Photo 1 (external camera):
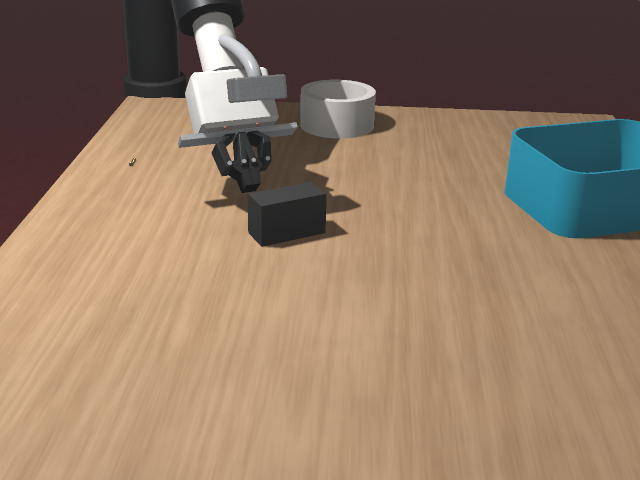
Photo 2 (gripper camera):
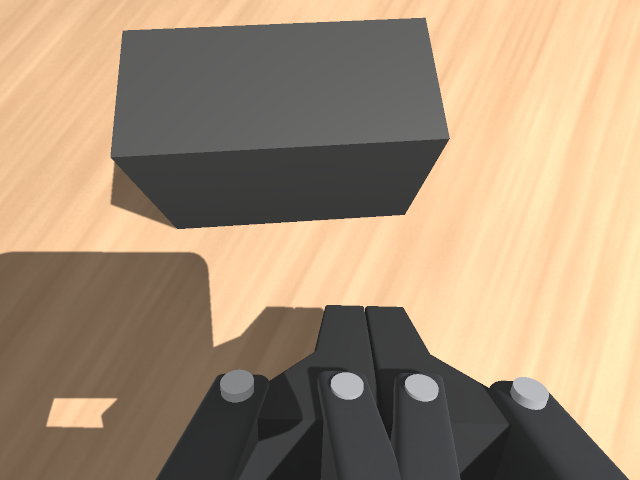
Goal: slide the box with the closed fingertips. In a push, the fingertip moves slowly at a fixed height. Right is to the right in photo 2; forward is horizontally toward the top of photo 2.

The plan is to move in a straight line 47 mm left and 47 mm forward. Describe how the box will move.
It slides, and turns clockwise by about 25° (seen from above).
